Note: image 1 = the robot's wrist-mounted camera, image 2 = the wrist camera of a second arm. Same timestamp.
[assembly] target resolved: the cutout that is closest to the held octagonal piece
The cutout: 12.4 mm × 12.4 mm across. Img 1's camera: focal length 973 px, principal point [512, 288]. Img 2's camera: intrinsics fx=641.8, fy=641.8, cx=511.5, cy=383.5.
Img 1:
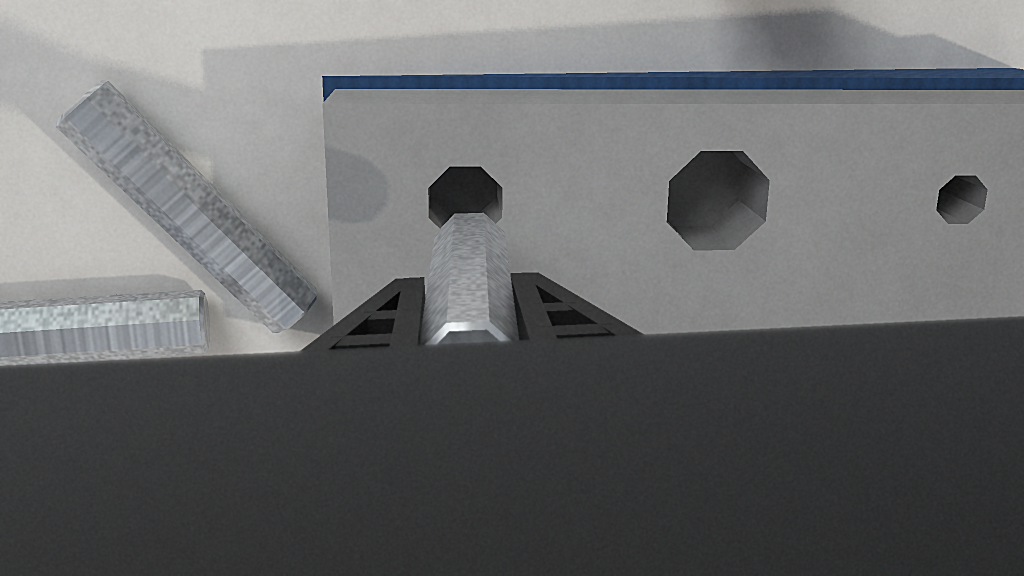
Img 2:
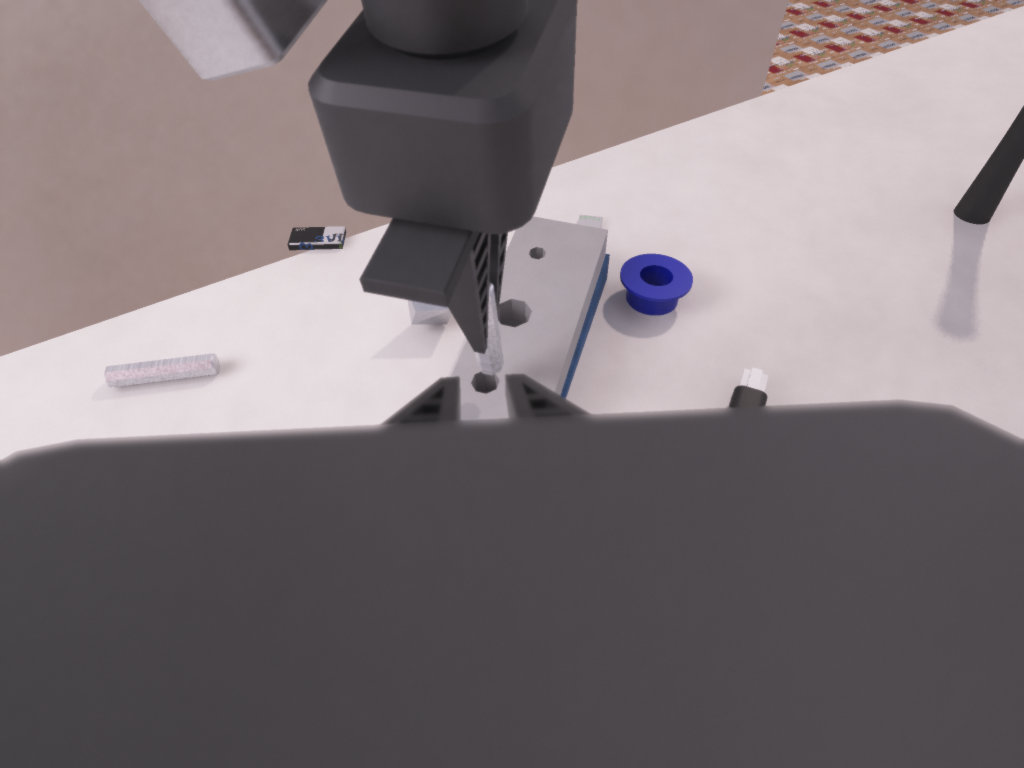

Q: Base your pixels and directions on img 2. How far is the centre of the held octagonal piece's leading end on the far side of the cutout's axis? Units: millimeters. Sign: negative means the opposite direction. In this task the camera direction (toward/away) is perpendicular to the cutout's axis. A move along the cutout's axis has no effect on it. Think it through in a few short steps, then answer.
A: Img 2: tip at [491, 365], cutout at [485, 381]
Img 1: tip at [470, 246], cutout at [465, 202]
Let g be the gap along the axis, d the offset away from img 2's camera, and s the offset to the right in img 2
s ≈ 3.5 mm
In img 2 it looks 6.9 mm out along the axis: 0.57 g + 0.82 d - 0.01 s = 6.9
In img 1 it looks 0.1 mm across the axis (right is positive): 0.94 d + 0.33 s = 0.1
Solving: g = 13.8 mm, d = -1.1 mm
Answer: -1.1

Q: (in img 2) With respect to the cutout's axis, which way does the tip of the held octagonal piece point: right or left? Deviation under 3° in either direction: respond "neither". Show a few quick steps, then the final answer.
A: Tip at [491, 365]
10 mm back along its center line: [488, 352]
If it were straight, that would be at [489, 351]
The difference has a component of 0.7 px left
At about 2.33 px/mm, that's 0.7 / 2.33 = 0.3 mm
Its tail end leans asin(0.3 / 10) = 2° that way, so its tip points right
Answer: neither
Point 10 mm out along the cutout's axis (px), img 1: [466, 217]
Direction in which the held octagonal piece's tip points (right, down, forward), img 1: [-0.04, -0.30, 0.95]
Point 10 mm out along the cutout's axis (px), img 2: [483, 369]
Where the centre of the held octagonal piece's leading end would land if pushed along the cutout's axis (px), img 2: [493, 382]
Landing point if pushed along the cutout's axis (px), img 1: [468, 223]

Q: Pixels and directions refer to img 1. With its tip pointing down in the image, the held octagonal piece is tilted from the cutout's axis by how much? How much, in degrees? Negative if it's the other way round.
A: 1
